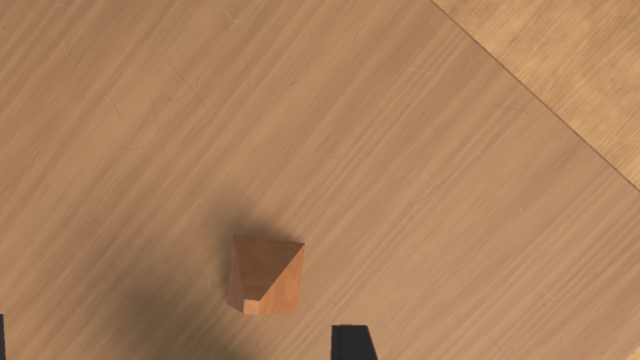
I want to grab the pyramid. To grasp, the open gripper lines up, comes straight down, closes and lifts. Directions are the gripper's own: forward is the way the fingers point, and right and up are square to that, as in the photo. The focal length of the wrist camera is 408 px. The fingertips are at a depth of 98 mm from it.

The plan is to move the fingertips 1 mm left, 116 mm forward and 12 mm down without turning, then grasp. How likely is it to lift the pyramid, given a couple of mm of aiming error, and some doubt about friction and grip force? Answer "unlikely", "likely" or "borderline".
borderline

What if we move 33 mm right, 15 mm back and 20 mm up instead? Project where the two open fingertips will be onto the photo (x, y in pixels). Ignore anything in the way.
[106, 304] and [498, 317]
